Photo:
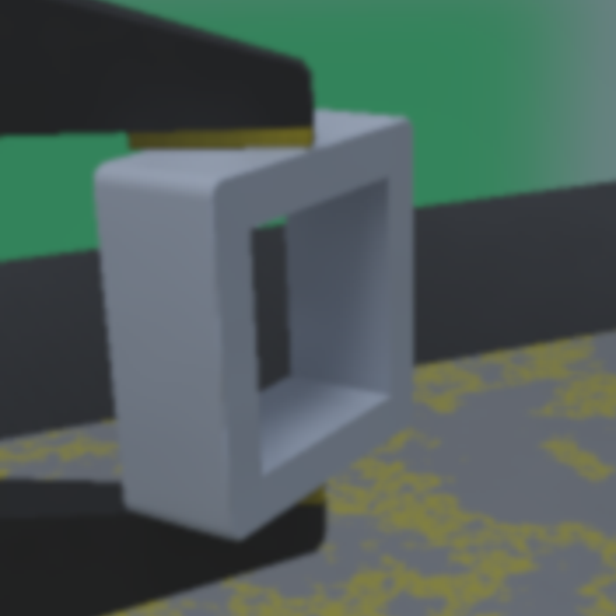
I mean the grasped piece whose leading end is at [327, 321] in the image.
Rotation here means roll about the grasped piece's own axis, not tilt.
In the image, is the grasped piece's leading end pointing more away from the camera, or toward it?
Toward
